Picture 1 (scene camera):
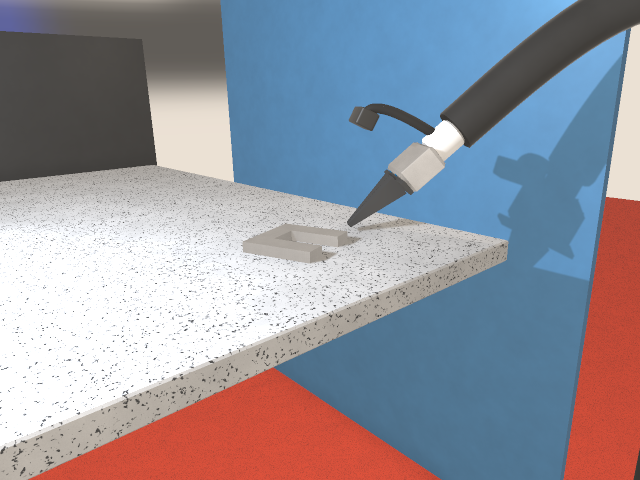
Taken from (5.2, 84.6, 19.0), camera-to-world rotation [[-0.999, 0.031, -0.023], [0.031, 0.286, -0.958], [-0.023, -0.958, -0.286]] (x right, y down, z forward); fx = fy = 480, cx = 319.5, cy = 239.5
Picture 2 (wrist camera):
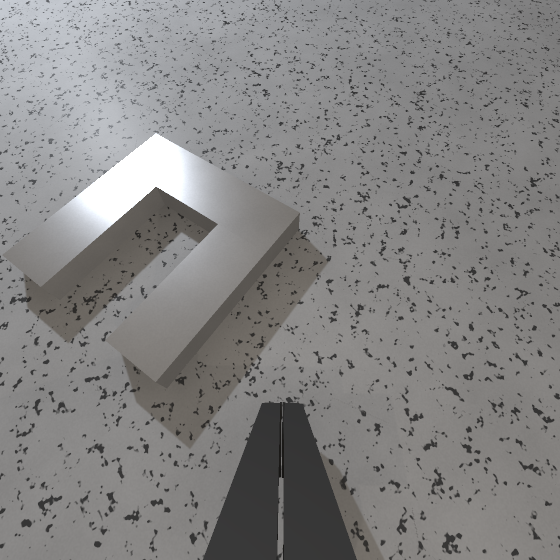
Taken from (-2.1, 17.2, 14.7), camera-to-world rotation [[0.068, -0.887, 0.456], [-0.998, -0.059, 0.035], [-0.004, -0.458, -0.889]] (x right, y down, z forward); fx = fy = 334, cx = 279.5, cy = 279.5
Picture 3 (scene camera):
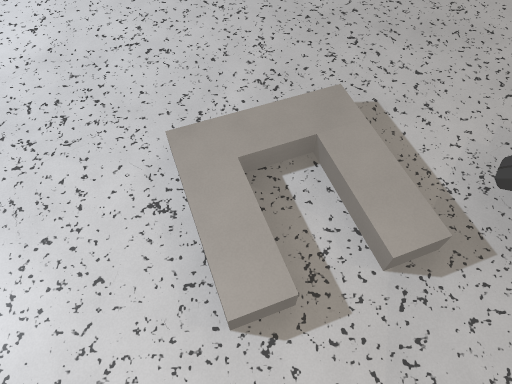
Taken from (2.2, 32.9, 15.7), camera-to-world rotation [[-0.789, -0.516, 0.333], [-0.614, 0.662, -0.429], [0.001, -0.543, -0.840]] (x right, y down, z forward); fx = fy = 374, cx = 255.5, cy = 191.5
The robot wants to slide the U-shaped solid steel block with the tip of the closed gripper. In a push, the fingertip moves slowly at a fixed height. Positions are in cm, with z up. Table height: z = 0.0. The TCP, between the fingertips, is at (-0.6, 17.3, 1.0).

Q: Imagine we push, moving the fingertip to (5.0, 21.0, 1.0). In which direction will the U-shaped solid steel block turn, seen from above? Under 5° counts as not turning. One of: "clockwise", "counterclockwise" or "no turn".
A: no turn
